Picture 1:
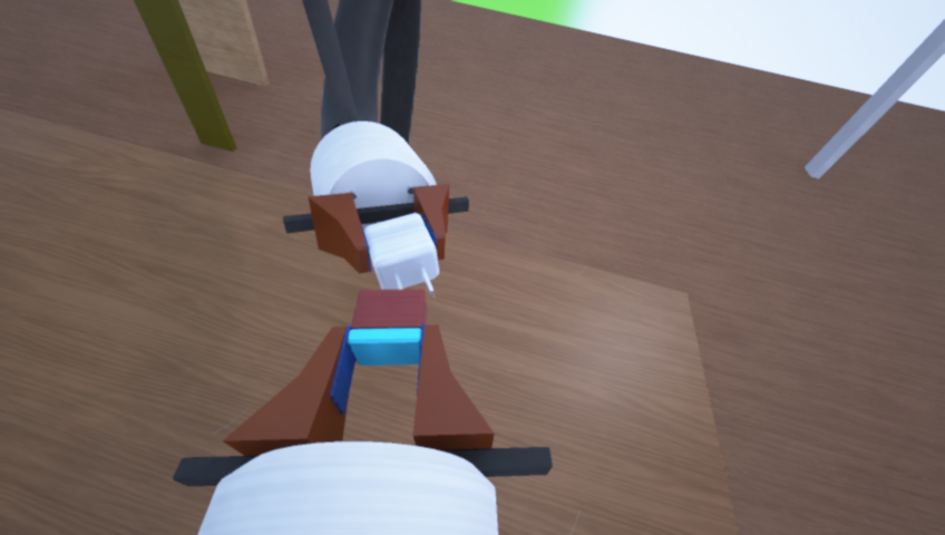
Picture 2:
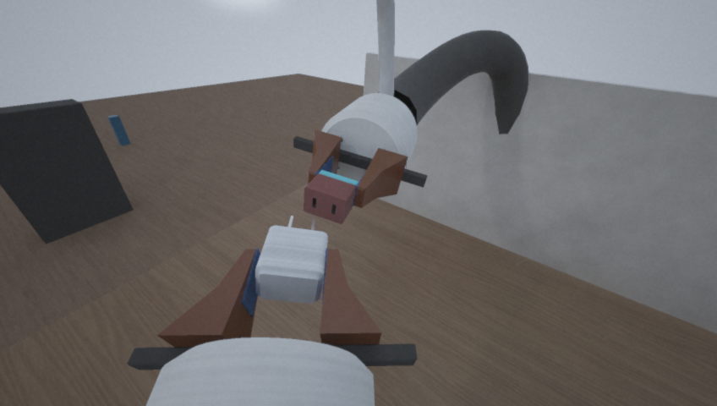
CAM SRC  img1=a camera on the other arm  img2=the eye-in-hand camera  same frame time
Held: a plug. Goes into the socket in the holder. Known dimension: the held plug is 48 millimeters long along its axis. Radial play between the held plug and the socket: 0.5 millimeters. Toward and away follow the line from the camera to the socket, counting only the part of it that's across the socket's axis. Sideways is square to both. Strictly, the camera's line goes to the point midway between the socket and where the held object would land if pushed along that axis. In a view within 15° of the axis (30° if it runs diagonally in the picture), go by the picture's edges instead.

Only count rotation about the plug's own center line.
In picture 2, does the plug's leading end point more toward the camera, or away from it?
away
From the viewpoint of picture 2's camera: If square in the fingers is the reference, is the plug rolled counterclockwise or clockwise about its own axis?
clockwise
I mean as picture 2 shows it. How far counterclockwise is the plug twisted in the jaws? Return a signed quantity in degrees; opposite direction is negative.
-10
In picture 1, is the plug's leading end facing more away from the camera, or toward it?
toward
